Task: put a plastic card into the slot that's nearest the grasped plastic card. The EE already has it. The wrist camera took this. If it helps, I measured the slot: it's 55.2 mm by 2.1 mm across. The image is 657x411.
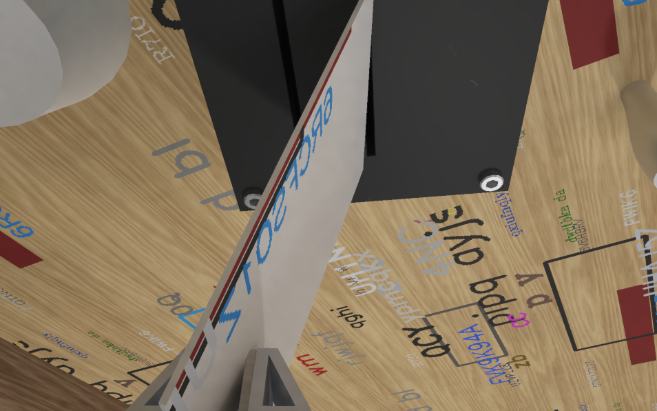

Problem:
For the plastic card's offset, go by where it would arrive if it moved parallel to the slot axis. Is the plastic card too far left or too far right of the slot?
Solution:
left
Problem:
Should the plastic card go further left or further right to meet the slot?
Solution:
right
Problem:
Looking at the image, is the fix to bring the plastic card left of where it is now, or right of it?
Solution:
The fix is to bring it right.
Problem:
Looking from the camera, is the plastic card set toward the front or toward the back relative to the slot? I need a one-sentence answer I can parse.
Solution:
It is set toward the back.
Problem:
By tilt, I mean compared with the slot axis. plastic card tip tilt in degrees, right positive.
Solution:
19
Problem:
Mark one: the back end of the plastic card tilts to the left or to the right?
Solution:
left
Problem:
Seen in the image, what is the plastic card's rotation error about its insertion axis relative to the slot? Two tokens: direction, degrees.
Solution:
clockwise 5
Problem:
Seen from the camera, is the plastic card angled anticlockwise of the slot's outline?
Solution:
No
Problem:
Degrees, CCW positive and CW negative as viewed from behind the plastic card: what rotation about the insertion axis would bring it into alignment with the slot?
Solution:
5°
